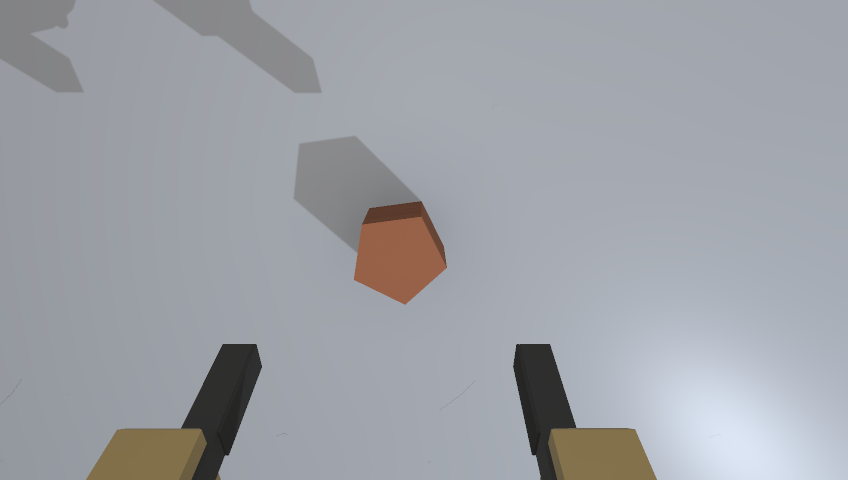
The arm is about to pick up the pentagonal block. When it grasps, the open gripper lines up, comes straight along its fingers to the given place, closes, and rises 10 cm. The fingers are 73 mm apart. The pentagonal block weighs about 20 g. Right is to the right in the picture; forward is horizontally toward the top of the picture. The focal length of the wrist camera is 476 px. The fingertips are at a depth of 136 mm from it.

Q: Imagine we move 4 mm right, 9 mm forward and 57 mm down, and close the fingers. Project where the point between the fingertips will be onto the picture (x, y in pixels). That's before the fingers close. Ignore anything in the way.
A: (407, 258)

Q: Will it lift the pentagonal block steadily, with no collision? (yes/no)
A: yes

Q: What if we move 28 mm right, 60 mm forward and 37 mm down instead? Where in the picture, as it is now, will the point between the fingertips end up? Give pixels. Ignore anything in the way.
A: (476, 130)

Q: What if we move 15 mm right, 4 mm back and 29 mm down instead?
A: (435, 322)

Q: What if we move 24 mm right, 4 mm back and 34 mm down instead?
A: (460, 316)
